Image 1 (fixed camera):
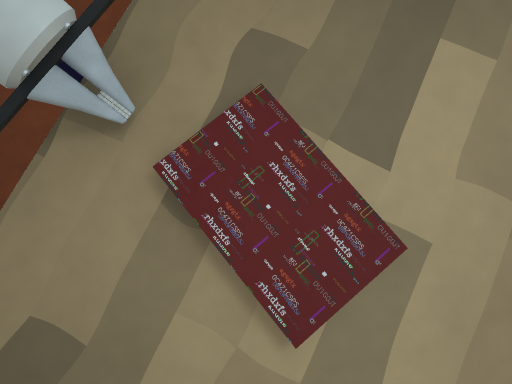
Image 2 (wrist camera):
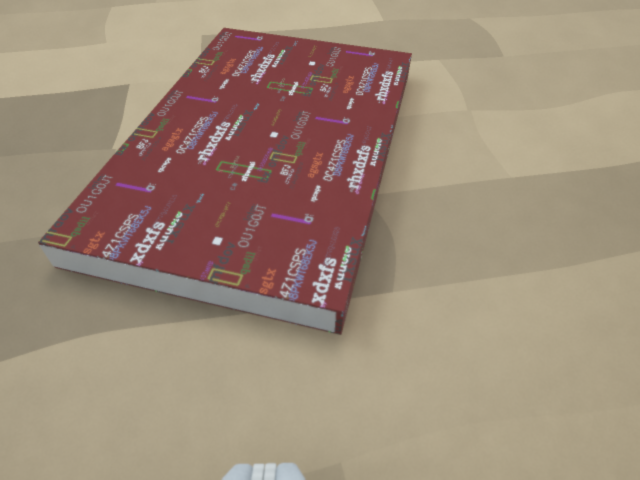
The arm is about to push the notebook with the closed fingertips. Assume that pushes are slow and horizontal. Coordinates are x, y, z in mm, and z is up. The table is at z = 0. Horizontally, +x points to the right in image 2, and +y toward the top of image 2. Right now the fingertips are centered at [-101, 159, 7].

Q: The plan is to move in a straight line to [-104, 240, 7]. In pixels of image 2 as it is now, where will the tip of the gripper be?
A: [274, 216]

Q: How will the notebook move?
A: It slides along with almost no turn.
